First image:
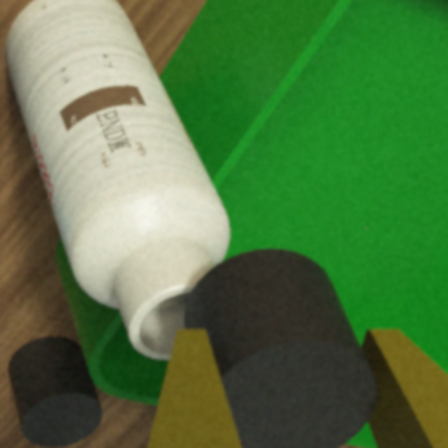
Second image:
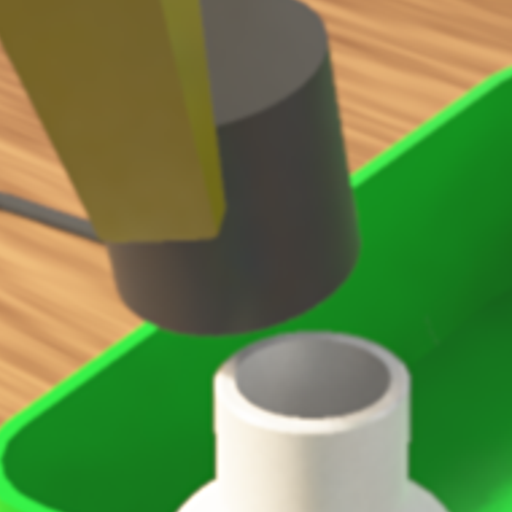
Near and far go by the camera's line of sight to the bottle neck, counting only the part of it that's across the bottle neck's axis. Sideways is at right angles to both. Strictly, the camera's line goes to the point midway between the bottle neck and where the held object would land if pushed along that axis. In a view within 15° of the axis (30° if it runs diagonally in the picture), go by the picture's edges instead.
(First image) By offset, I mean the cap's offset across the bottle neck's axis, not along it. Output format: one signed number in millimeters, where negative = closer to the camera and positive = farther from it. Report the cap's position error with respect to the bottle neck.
-4

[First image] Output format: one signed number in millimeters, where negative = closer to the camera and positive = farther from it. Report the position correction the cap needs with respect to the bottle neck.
4

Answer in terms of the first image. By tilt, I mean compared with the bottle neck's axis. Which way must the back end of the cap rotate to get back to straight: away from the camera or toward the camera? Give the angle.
Away from the camera, 10°

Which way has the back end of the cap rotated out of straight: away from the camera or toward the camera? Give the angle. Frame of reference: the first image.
Toward the camera, 10°

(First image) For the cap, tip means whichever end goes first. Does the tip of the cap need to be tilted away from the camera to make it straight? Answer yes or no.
no

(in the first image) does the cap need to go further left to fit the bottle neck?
yes

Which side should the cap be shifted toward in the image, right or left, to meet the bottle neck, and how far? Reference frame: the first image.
Left, 13 mm

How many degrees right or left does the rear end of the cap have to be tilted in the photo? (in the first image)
5° right.

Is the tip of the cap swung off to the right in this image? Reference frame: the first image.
Yes.
